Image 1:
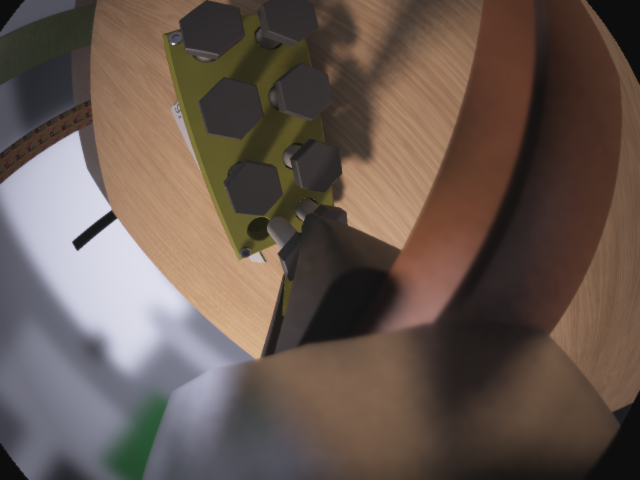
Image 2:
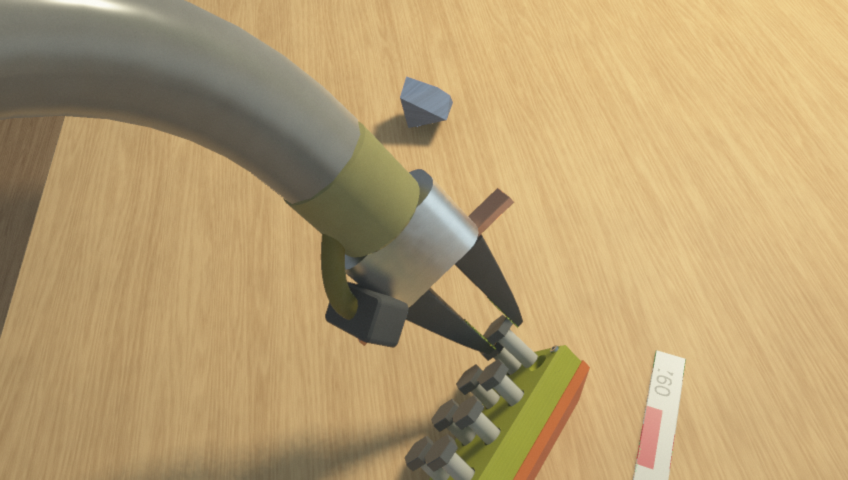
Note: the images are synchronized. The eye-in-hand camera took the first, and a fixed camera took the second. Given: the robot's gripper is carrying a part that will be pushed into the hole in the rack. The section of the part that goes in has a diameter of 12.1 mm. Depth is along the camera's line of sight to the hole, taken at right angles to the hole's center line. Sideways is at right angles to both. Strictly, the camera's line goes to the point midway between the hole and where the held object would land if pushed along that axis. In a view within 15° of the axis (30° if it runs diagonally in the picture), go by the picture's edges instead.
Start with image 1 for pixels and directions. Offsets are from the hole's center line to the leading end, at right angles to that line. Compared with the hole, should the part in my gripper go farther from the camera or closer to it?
It should go closer to the camera.

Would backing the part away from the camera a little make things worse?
Yes

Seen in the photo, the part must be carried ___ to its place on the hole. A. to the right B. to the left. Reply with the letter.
B

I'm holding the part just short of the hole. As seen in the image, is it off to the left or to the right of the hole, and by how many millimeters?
To the right, 9 mm

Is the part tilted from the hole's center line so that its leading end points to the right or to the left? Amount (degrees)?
1.7 deg left

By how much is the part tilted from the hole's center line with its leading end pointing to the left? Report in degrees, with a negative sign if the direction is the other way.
1.7
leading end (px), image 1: (277, 226)
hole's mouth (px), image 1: (260, 229)
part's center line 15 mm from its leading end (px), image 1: (287, 238)
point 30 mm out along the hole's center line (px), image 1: (279, 258)
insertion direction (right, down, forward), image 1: [-0.43, -0.47, 0.77]
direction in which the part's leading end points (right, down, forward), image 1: [-0.45, -0.44, 0.78]
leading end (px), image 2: (531, 361)
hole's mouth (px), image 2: (537, 362)
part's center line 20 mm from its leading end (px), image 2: (511, 342)
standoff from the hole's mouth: 0 mm
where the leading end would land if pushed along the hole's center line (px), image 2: (531, 361)
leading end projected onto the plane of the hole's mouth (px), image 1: (277, 226)
